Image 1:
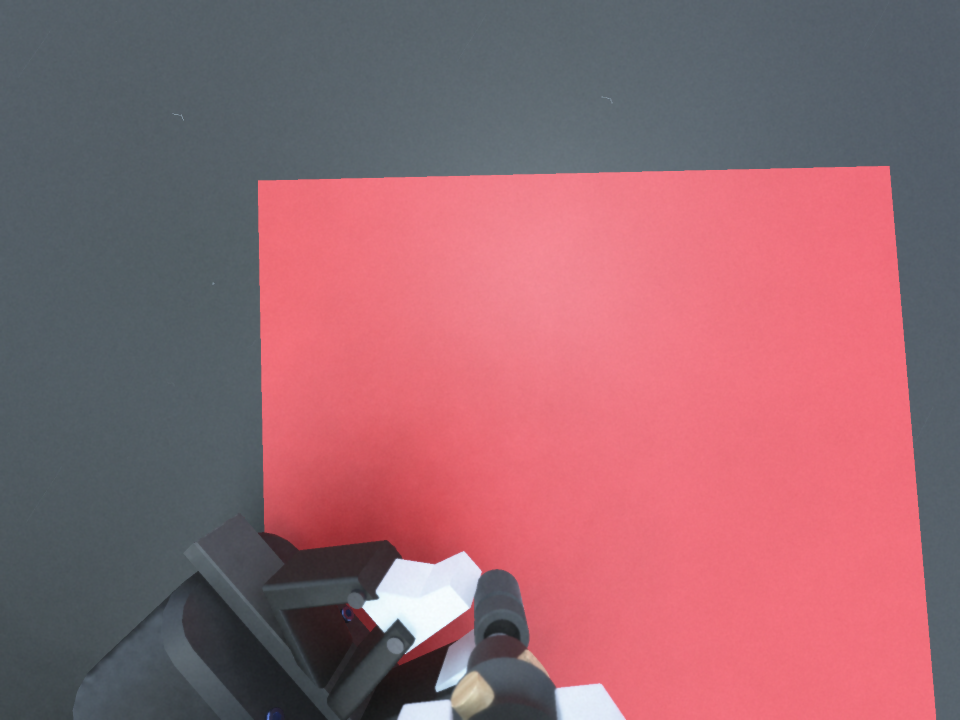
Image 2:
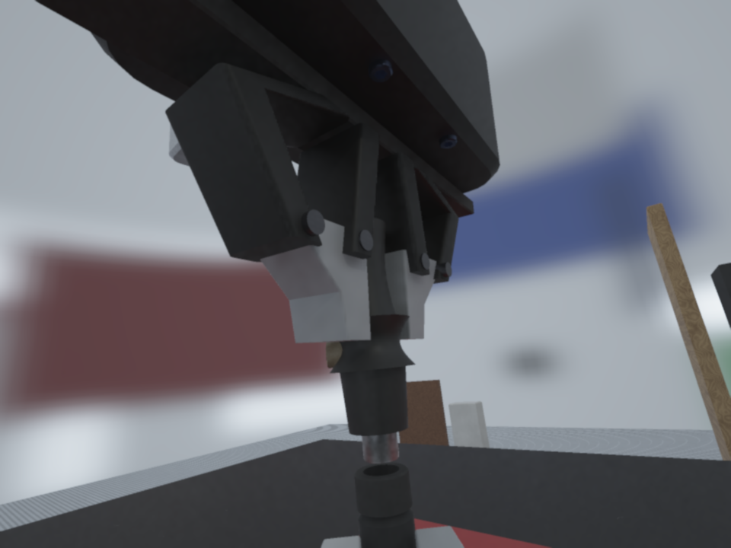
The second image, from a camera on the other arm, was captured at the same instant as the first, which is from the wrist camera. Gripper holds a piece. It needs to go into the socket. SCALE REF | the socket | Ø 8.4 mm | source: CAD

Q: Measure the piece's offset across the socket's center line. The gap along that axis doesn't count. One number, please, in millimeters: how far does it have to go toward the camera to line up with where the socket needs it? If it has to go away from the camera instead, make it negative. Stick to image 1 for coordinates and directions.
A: +1.2 mm
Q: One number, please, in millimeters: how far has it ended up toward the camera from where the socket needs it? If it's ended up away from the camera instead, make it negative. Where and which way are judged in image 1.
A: -1.2 mm
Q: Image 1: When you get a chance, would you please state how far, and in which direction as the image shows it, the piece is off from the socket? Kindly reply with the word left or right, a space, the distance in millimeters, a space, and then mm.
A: left 1.0 mm
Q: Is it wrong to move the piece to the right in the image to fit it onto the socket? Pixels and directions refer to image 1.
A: No
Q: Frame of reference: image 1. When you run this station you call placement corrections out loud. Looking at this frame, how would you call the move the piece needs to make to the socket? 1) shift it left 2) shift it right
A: 2
